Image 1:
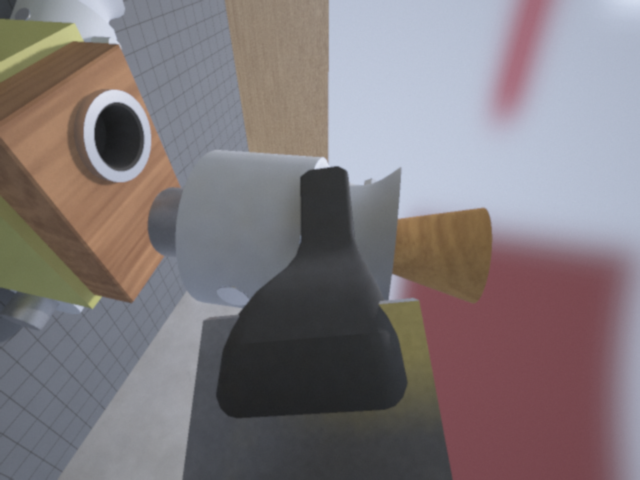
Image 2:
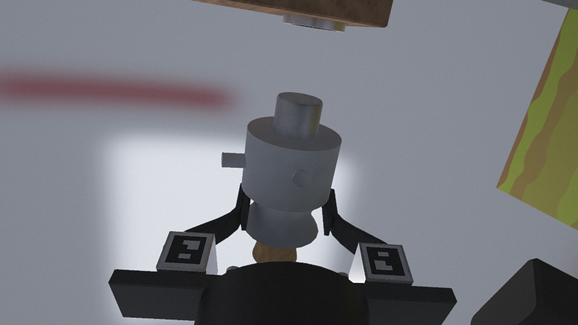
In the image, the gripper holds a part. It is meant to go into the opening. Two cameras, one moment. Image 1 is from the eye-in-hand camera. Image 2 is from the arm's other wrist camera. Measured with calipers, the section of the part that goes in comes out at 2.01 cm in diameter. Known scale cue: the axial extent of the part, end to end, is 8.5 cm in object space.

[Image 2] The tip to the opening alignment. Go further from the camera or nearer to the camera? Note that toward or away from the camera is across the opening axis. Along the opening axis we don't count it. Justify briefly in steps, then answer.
Image 2: tip at (300, 98), opening at (313, 27)
Image 1: tip at (168, 221), opening at (121, 137)
Let g be the gap along the axis, d the offset away from image 2's camera, and s the offset to the right in image 2
s ≈ -0.9 mm
In image 2 it looks 28.4 mm out along the axis: 1.0 g + 0.02 d = 28.4
In image 1 it looks 22.0 mm across the axis (down is positive): -0.81 d - 0.59 s = 22.0
Solving: g = 28.9 mm, d = -26.5 mm
=> further
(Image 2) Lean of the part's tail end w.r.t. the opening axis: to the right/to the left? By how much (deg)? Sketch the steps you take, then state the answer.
Tip at (300, 98)
50 mm back along its center line: (283, 198)
If it were straight, that would be at (283, 201)
The difference has a component of 0.5 px to the left
At about 2.07 px/mm, that's 0.5 / 2.07 = 0.2 mm
Its tail end leans asin(0.2 / 50) = 0° that way
=> 0°
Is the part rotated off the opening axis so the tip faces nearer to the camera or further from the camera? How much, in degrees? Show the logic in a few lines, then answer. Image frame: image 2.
Tip at (300, 98)
50 mm back along its center line: (283, 198)
If it were straight, that would be at (283, 201)
The difference has a component of 3.0 px further from the camera
At about 0.95 px/mm, that's 3.0 / 0.95 = 3.2 mm
Its tail end leans asin(3.2 / 50) = 4° that way, so its tip points nearer to the camera
=> 4° nearer
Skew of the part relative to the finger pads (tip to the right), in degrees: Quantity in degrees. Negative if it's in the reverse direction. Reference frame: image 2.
+4
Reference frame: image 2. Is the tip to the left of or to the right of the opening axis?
left
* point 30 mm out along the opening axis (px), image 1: (203, 147)
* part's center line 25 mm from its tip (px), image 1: (250, 230)
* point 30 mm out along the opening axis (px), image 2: (303, 91)
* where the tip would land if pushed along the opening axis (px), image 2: (311, 25)
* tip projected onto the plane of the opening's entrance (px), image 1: (84, 207)
